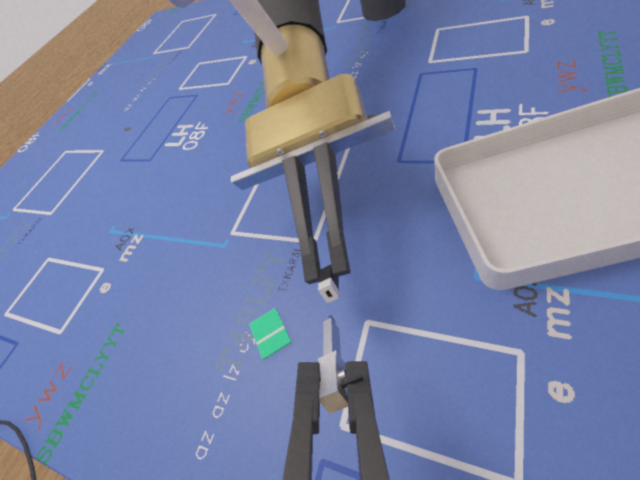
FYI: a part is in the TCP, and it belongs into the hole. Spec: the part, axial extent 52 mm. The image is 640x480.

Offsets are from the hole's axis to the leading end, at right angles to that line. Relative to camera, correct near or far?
Near

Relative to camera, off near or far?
Far

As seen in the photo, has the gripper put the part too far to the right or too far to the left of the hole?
It has put it too far to the right.

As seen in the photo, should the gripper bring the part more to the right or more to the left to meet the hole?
It should bring it more to the left.

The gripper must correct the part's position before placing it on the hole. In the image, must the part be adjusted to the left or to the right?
To the left

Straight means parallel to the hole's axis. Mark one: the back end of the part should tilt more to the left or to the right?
left

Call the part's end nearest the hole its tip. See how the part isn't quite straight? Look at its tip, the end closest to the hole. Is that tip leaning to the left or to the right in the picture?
Left

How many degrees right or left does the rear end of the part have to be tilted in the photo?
2° left.

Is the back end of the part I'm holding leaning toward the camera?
No.
